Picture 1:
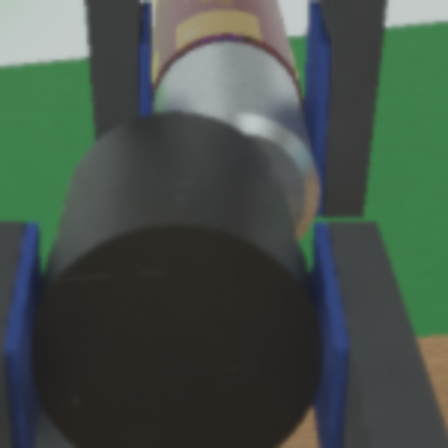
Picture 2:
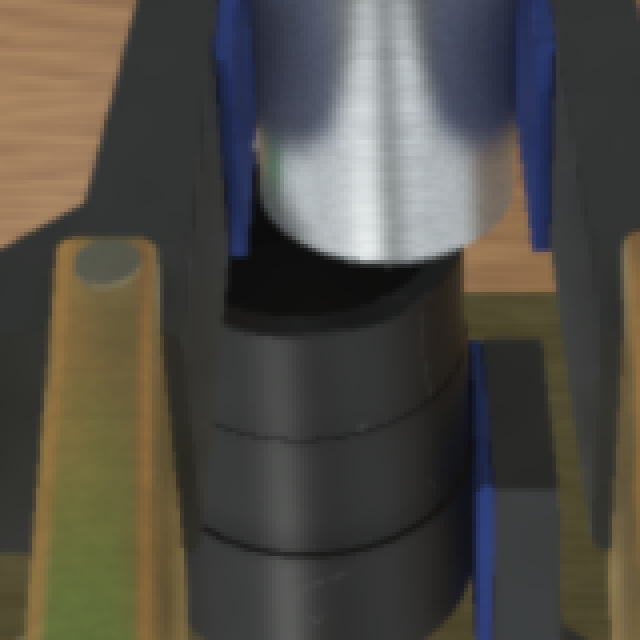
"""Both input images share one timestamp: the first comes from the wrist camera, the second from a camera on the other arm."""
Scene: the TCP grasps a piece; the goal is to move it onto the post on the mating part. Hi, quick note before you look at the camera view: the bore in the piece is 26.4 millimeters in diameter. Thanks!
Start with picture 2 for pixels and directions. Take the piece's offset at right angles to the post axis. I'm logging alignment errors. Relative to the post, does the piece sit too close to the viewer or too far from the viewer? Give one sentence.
It sits too far from the viewer.
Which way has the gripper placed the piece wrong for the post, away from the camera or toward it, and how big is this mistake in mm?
Away from the camera, 1.2 mm.
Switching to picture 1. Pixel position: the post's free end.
(235, 198)
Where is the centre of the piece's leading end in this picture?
(175, 216)
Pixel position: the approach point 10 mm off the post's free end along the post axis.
(237, 226)
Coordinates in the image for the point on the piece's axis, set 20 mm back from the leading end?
(175, 277)
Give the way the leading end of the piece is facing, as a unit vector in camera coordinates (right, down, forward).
[0.05, -0.40, 0.92]
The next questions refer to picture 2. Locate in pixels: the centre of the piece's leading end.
(301, 232)
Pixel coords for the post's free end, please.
(387, 200)
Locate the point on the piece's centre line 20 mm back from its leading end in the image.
(309, 390)
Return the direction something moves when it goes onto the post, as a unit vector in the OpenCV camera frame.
[-0.05, -0.89, -0.46]
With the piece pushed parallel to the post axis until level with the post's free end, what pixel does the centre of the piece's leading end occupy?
(299, 196)
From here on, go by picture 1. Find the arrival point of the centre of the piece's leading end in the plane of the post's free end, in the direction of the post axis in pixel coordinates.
(175, 205)
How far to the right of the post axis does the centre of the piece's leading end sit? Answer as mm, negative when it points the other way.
-8.6
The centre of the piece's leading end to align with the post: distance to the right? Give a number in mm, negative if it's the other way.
8.6
